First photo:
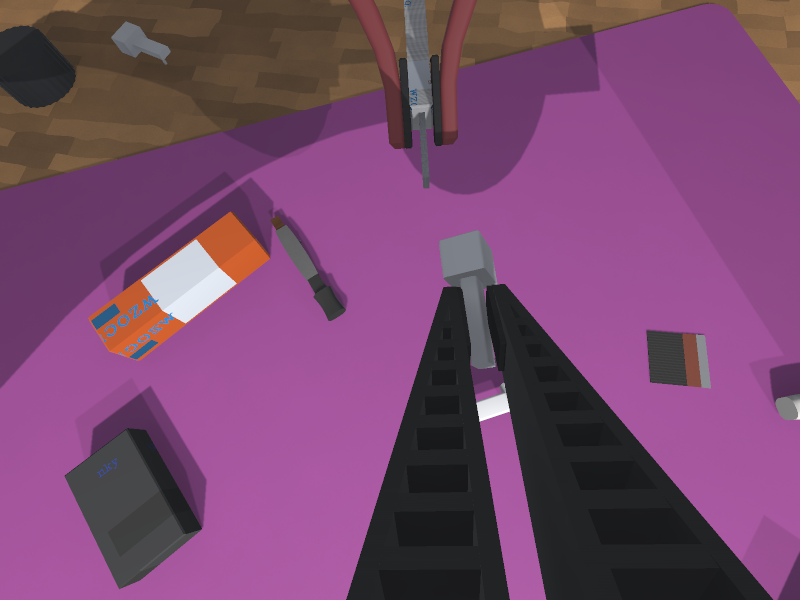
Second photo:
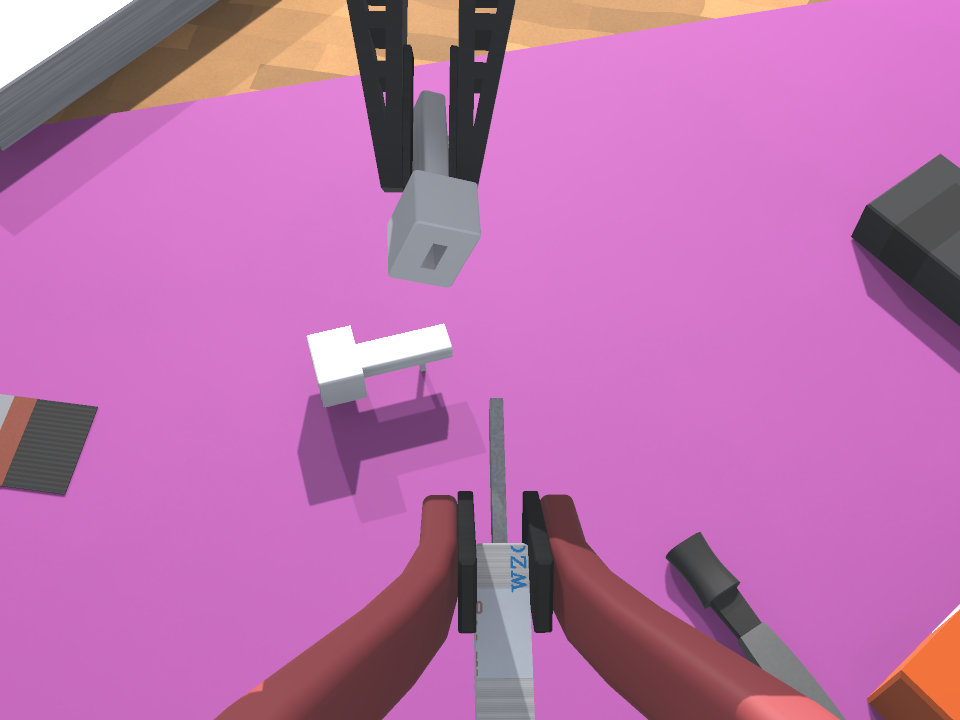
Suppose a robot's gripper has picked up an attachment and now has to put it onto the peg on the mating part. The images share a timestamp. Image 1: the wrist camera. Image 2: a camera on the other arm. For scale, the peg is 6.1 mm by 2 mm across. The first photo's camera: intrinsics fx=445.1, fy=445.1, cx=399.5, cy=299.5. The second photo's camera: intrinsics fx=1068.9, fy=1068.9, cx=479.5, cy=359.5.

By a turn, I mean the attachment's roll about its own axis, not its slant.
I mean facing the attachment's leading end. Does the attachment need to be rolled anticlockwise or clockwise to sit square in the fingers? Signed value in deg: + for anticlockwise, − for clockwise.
20
